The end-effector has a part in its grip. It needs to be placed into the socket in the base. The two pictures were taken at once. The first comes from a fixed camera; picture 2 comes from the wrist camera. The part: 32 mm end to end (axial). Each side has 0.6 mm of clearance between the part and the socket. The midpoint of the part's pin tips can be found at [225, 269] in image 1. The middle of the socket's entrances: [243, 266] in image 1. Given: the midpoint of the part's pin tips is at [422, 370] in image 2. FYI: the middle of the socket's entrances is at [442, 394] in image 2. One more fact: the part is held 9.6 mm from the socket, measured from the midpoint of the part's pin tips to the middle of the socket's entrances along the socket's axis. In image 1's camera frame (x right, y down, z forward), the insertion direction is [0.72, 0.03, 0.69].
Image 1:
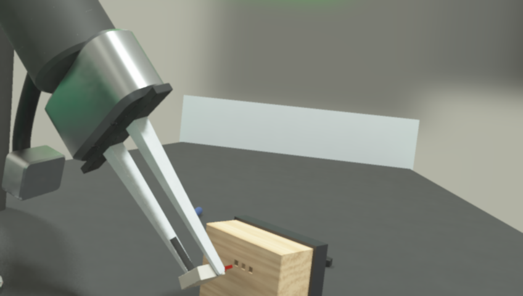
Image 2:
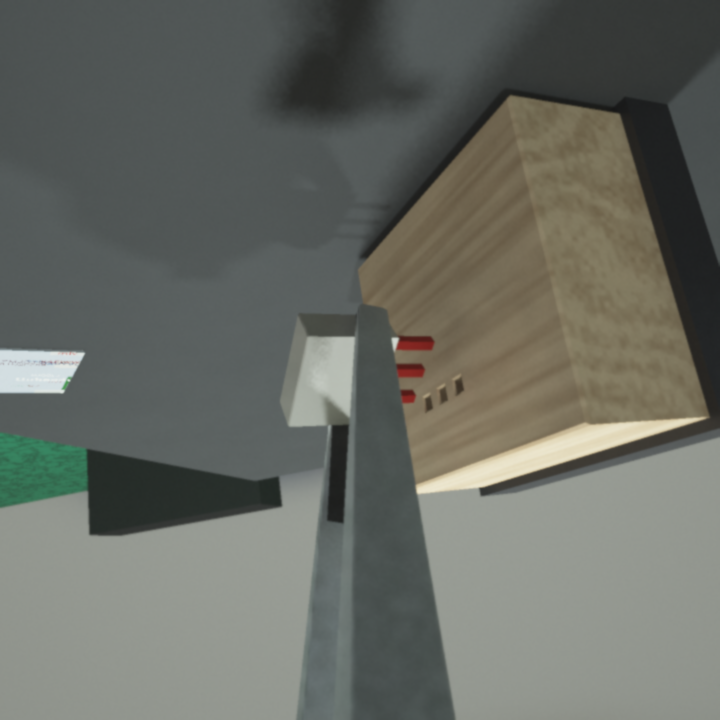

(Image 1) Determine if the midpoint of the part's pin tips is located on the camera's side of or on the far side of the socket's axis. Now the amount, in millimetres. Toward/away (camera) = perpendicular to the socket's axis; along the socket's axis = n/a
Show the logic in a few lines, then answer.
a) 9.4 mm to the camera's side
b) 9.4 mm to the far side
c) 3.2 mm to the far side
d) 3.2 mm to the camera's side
Image 1: tip at [225, 269], socket at [243, 266]
Image 2: tip at [422, 370], socket at [442, 394]
Let g be the gap along the axis, d the offset away from image 1's camera, and s the offset downward in image 1
s ≈ -0.1 mm
In image 1 it looks 13.4 mm out along the axis: 0.76 g + 0.65 d = 13.4
In image 2 it looks 4.5 mm out along the axis: 0.86 g - 0.39 d + 0.33 s = 4.5
Solving: g = 9.6 mm, d = 9.4 mm
Answer: b
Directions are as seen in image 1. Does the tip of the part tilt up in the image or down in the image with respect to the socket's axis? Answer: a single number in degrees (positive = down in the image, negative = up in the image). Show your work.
Tip at [225, 269]
30 mm back along its center line: [192, 277]
If it were straight, that would be at [191, 276]
The difference has a component of 1.5 px down in the image
At about 1.49 px/mm, that's 1.5 / 1.49 = 1.0 mm
Its rear end leans asin(1.0 / 30) = 2° that way, so its tip points up in the image
Answer: -2
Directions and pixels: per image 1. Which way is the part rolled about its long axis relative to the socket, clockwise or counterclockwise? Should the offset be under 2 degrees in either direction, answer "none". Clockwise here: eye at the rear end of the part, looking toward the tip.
Counterclockwise
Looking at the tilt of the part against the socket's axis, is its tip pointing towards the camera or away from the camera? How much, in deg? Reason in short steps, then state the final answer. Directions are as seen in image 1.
Tip at [225, 269]
30 mm back along its center line: [192, 277]
If it were straight, that would be at [191, 276]
The difference has a component of 0.4 px towards the camera
At about 0.83 px/mm, that's 0.4 / 0.83 = 0.5 mm
Its rear end leans asin(0.5 / 30) = 1° that way, so its tip points away from the camera
Answer: 1 degree away
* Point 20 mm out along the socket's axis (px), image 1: [221, 270]
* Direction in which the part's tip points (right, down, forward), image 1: [0.71, 0.00, 0.71]
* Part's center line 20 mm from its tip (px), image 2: [344, 370]
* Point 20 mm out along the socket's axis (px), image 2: [371, 397]
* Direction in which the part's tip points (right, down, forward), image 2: [0.93, 0.00, 0.38]
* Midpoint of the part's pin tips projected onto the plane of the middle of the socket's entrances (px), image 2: [456, 369]
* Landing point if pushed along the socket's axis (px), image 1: [235, 267]
